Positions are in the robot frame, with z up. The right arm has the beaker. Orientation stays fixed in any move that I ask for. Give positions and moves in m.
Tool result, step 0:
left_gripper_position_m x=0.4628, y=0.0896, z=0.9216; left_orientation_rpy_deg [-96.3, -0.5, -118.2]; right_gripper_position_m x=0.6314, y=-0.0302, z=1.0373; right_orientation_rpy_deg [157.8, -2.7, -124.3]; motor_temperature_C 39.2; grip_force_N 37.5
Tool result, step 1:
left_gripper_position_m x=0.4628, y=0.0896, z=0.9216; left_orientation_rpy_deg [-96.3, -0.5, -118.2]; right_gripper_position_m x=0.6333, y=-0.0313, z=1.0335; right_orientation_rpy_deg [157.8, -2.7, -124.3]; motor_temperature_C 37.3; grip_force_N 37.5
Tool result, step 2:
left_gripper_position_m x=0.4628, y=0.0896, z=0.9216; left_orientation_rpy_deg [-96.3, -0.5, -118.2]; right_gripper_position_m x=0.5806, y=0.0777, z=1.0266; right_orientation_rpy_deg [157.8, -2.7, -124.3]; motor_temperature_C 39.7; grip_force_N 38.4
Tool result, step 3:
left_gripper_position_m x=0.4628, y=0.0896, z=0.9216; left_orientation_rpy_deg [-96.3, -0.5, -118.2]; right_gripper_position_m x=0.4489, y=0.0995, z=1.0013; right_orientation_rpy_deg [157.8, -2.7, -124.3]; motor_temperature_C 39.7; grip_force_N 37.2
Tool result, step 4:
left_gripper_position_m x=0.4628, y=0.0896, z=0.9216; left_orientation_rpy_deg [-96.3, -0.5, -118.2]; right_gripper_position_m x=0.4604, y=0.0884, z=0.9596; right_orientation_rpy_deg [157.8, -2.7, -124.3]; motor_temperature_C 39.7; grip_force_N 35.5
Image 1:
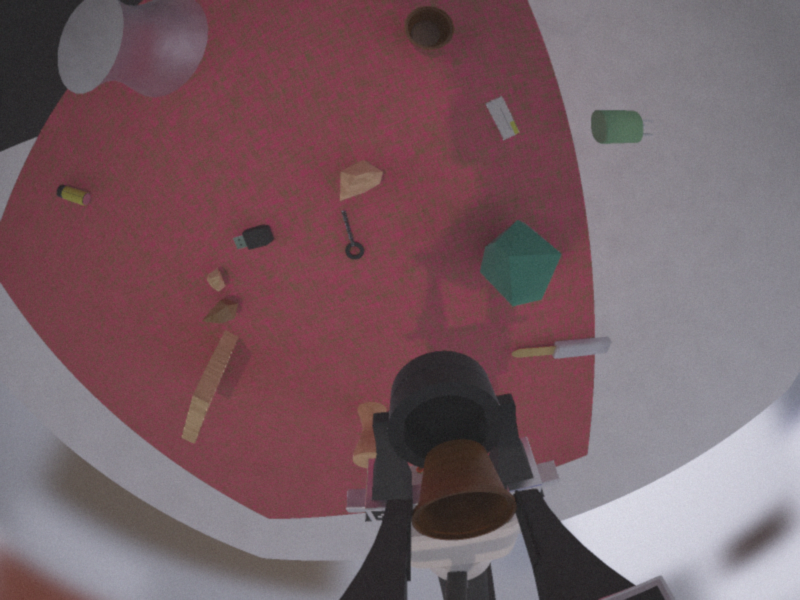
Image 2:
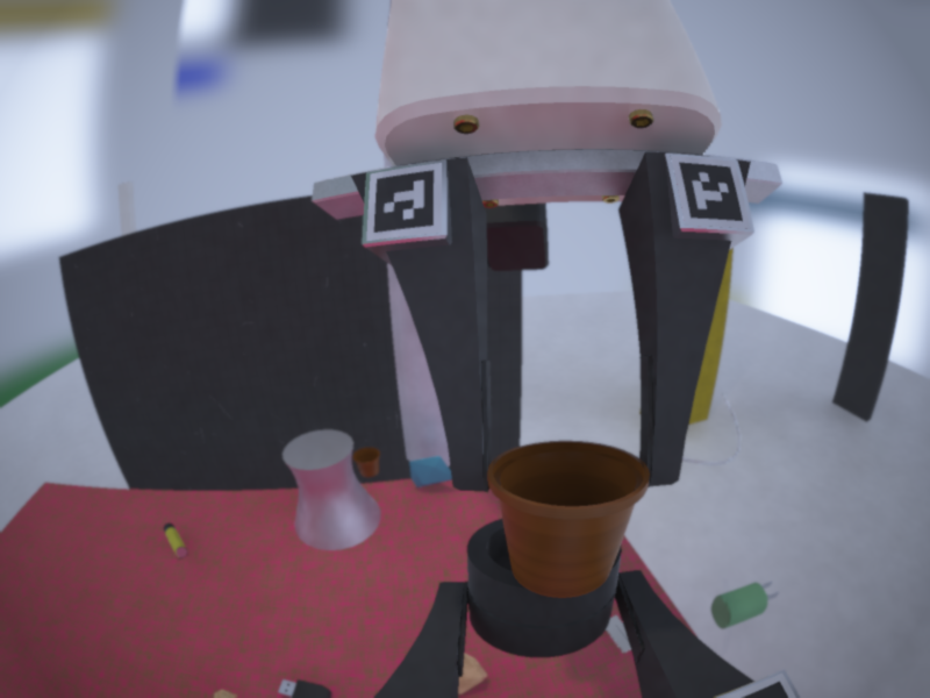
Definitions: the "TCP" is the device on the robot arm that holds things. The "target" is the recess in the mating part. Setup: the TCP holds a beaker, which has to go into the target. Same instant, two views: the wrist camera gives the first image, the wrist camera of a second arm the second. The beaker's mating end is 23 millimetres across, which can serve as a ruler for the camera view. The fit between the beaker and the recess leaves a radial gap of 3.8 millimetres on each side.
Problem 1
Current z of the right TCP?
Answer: 0.9596

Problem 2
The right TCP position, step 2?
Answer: x=0.5806, y=0.0777, z=1.0266
